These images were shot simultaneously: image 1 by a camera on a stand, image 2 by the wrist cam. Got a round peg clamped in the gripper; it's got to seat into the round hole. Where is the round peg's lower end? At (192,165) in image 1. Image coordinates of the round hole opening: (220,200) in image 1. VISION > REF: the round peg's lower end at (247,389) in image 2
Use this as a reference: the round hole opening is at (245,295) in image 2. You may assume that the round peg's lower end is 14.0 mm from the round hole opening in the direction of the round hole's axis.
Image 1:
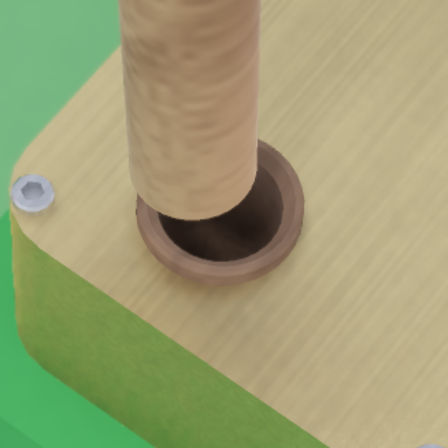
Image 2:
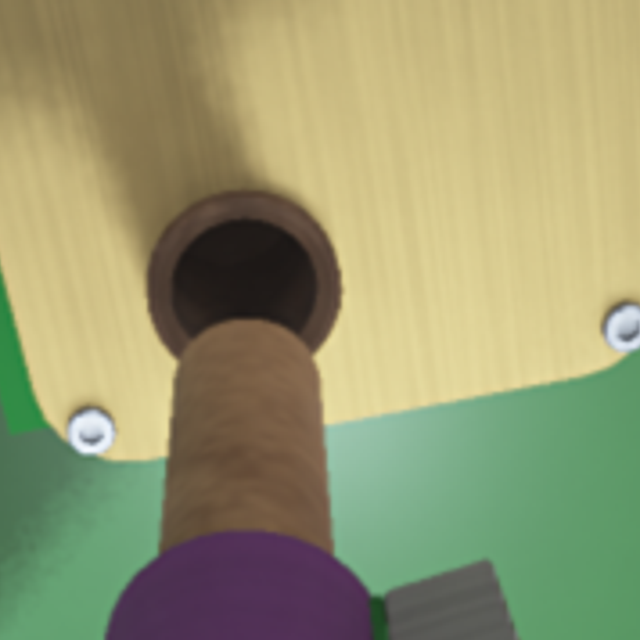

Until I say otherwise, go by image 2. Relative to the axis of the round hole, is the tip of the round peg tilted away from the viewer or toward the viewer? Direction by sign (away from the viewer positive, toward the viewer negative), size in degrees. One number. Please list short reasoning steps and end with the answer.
If it were straight, the round peg would be seen about 24° from end-on
It's seen about 25° from end-on
Its rear end leans 25 - 24 = 1° away from the viewer, so its tip points toward the viewer
Answer: -1

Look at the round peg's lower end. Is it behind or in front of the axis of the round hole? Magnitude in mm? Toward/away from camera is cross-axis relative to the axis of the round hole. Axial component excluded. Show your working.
Image 2: tip at (247,389), round hole at (245,295)
Image 1: tip at (192,165), round hole at (220,200)
Let g be the gap along the axis, d the offset away from image 2's camera, and s the offset to the right in image 2
s ≈ -1.6 mm
In image 2 it looks 9.8 mm out along the axis: 0.36 g + 0.93 d + 0.01 s = 9.8
In image 1 it looks 3.9 mm out along the axis: 0.5 g - 0.74 d - 0.45 s = 3.9
Solving: g = 14.0 mm, d = 5.1 mm
Answer: 5.1 mm behind

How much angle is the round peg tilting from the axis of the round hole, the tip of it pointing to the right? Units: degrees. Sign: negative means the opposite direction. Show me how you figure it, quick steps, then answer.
Tip at (247,389)
30 mm back along its center line: (246,523)
If it were straight, that would be at (268,518)
The difference has a component of 22.8 px to the left
At about 10.61 px/mm, that's 22.8 / 10.61 = 2.1 mm
Its rear end leans asin(2.1 / 30) = 4° that way, so its tip points to the right
Answer: 4

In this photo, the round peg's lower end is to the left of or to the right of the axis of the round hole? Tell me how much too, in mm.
1.6 mm left
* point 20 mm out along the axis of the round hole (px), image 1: (230,119)
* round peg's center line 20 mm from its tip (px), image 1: (191,72)
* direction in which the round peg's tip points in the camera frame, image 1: [0.04, 0.45, 0.89]
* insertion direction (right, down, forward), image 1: [-0.02, 0.42, 0.91]
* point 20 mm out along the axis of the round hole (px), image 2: (257,365)
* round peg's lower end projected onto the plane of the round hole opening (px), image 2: (238,339)
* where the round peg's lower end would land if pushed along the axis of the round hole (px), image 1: (187,220)

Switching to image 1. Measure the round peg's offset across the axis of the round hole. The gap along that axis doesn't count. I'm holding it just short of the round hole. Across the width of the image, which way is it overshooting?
To the left.

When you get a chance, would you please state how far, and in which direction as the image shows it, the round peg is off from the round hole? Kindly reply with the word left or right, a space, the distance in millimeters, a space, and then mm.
left 4.1 mm
